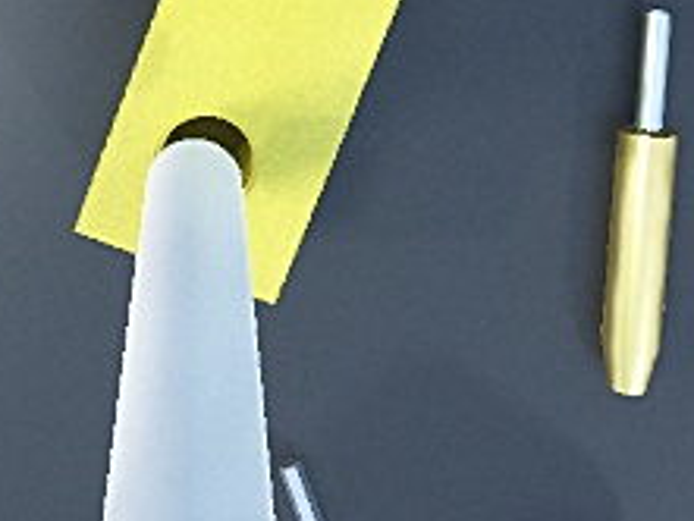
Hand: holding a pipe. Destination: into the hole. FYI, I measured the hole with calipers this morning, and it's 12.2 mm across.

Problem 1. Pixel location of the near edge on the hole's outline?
(209, 117)
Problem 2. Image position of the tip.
(194, 185)
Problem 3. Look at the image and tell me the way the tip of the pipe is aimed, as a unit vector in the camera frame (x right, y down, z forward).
[0.00, -0.20, 0.98]
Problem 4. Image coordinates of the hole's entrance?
(206, 162)
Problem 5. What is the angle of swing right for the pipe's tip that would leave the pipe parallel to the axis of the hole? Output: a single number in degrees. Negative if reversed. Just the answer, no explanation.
1
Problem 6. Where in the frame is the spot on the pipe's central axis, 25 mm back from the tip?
(193, 262)
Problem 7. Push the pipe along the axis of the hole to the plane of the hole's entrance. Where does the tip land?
(196, 163)
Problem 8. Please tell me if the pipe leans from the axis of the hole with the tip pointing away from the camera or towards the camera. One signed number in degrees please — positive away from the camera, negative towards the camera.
-1
